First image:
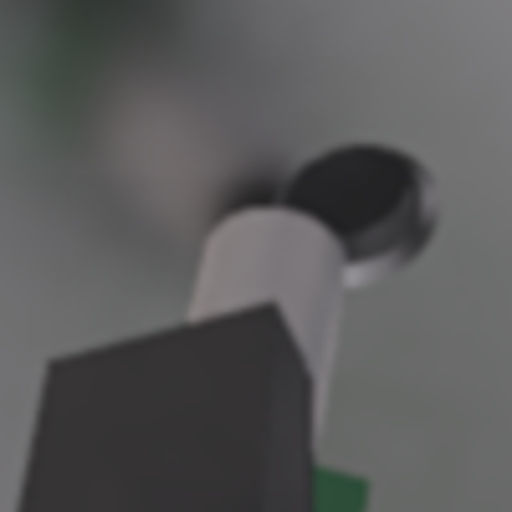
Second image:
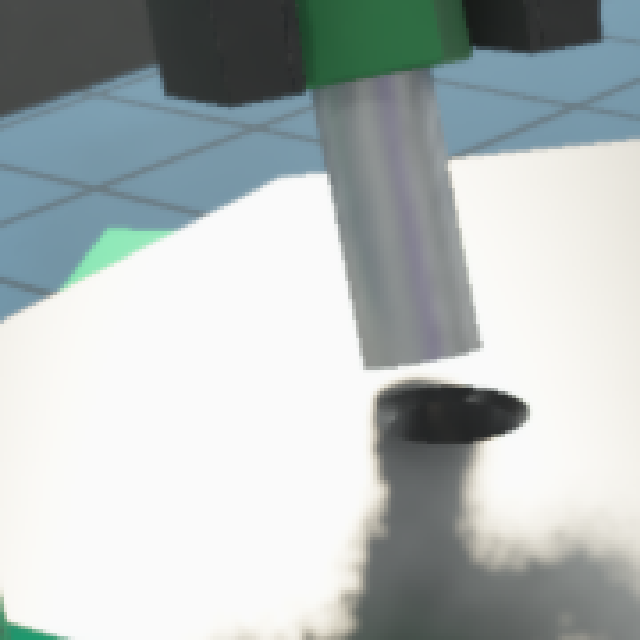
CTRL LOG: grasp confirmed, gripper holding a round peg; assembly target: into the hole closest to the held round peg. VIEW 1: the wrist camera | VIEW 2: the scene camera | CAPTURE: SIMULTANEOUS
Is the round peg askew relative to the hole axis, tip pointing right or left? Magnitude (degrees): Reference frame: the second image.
right, 8°
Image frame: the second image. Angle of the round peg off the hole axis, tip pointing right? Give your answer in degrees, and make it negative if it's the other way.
+8
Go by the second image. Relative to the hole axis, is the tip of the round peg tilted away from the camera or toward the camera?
toward
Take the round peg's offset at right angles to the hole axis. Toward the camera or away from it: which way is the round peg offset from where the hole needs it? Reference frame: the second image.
Away
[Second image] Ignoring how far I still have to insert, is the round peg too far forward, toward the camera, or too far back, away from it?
It's too far back.
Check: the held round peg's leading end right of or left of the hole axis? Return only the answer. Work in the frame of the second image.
left
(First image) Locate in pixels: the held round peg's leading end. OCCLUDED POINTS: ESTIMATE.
(276, 262)
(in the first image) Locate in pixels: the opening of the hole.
(355, 216)
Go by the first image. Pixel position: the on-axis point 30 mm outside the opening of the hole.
(431, 454)
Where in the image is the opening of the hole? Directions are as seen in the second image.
(453, 413)
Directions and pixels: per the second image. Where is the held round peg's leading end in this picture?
(422, 359)
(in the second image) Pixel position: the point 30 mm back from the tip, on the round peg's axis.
(365, 49)
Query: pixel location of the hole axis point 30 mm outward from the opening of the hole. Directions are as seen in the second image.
(441, 105)
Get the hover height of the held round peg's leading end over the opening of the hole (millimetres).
2.8 mm
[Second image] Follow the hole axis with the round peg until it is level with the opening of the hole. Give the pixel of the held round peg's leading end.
(424, 386)
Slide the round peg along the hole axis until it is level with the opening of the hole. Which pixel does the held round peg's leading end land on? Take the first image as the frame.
(271, 242)
